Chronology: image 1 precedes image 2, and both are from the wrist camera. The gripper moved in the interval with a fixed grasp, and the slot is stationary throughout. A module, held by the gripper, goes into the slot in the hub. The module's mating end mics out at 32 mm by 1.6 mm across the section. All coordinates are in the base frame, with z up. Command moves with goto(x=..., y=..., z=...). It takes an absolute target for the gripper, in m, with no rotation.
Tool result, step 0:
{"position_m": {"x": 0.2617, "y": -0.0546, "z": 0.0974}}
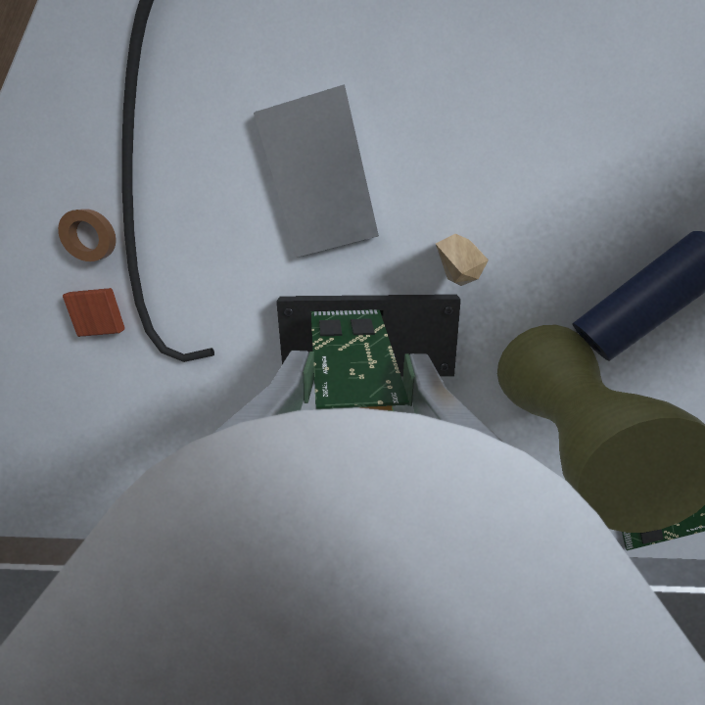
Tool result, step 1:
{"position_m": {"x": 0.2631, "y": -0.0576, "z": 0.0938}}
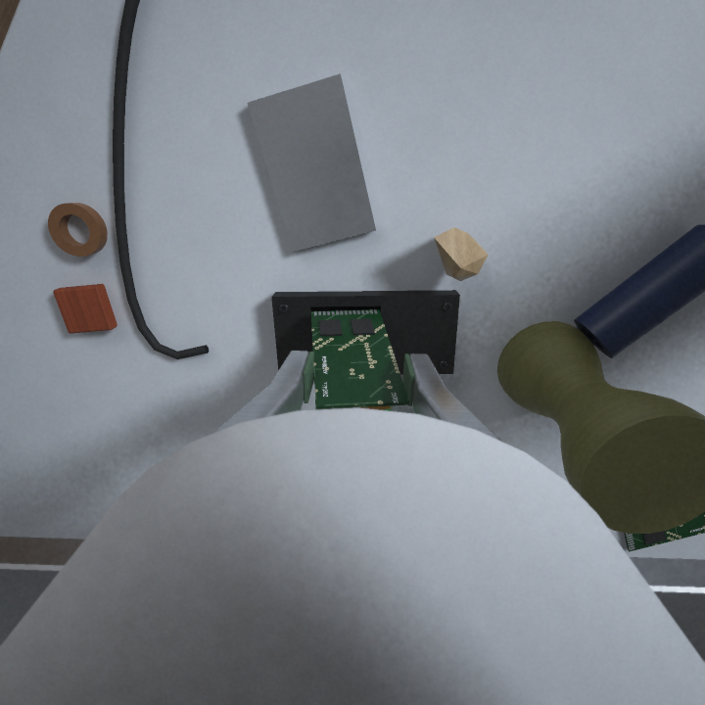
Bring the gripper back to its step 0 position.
goto(x=0.2617, y=-0.0546, z=0.0974)

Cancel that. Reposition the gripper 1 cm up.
goto(x=0.2631, y=-0.0576, z=0.1038)
